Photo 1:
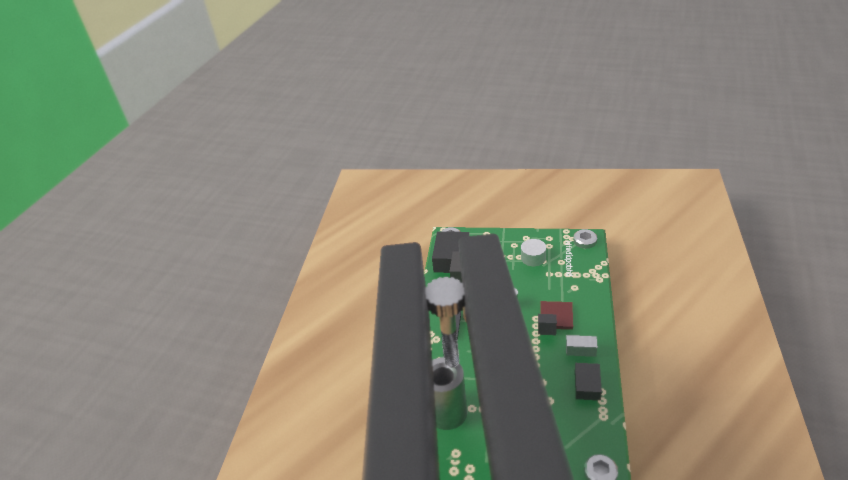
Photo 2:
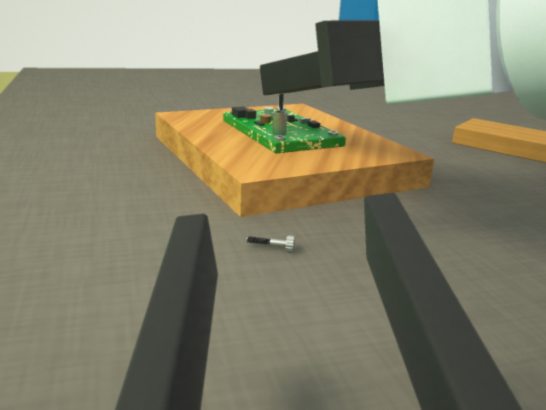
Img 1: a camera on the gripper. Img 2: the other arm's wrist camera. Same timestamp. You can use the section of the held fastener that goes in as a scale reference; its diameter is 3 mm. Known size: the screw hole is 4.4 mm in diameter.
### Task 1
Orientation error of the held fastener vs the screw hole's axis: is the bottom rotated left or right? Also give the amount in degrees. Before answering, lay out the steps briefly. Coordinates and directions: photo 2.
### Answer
Bottom at (280, 110)
10 mm back along its center line: (281, 92)
If it were straight, that would be at (281, 93)
The difference has a component of 0.1 px right
At about 1.76 px/mm, that's 0.1 / 1.76 = 0.1 mm
Its upper end leans asin(0.1 / 10) = 1° that way, so its bottom points left
So: 1° left

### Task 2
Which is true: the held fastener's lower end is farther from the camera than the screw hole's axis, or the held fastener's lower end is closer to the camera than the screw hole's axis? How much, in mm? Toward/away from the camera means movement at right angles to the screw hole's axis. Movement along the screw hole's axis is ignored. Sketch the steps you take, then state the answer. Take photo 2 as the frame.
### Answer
Photo 2: bottom at (280, 110), screw hole at (280, 111)
Photo 1: bottom at (451, 362), screw hole at (442, 374)
Let g be the gap along the axis, d the offset away from photo 2's camera, and s the offset to the right in photo 2
s ≈ 0.0 mm
In photo 2 it looks 0.9 mm out along the axis: 0.98 g + 0.22 d = 0.9
In photo 1 it looks 2.1 mm across the axis (right is positive): 0.66 d + 0.76 s = 2.1
Solving: g = 0.2 mm, d = 3.2 mm
So: 3.2 mm farther

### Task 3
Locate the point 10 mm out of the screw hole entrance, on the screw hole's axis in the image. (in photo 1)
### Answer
(438, 340)

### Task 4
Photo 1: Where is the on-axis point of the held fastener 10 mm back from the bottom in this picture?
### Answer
(448, 328)

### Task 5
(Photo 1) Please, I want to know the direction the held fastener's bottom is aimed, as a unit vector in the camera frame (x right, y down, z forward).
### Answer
[0.09, 0.76, 0.65]

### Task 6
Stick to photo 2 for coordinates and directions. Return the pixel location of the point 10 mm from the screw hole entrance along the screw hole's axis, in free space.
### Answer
(281, 94)

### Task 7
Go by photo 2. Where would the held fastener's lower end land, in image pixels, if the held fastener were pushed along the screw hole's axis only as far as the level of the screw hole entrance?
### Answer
(280, 110)

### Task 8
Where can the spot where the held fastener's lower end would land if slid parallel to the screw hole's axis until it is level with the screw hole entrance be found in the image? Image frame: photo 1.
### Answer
(451, 362)

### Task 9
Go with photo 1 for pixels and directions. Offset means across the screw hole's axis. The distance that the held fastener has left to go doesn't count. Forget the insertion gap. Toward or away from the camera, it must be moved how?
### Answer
Toward the camera

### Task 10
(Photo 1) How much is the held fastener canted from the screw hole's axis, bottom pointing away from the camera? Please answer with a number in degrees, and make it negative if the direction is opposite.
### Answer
0
